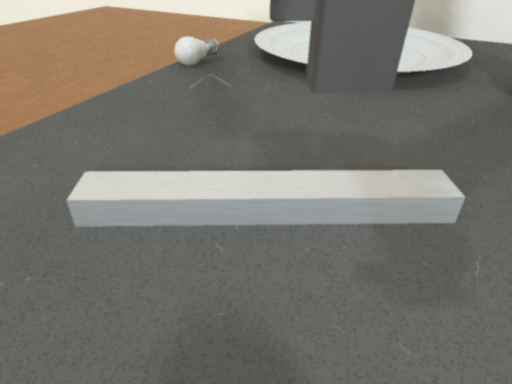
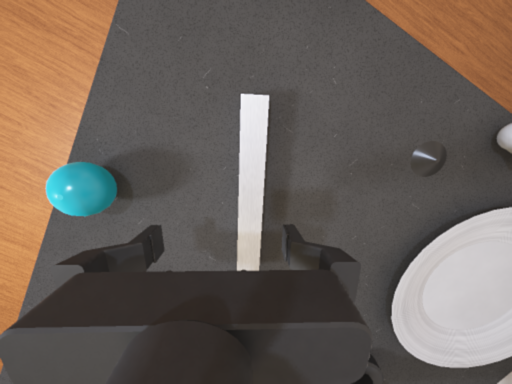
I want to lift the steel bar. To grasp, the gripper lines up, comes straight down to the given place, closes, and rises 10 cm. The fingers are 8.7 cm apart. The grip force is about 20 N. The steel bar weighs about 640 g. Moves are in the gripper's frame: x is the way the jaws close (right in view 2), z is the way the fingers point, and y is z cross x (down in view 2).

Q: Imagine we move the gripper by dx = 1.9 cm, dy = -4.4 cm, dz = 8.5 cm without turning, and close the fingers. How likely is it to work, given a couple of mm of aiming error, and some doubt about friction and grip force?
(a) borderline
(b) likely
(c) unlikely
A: b

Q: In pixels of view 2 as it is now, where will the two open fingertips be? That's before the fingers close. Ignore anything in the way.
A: [208, 161] and [289, 161]

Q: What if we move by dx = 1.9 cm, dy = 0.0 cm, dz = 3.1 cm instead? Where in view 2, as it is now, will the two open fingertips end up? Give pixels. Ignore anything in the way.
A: [199, 220] and [298, 219]

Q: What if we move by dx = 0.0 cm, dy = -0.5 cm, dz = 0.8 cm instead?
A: [166, 227] and [280, 226]
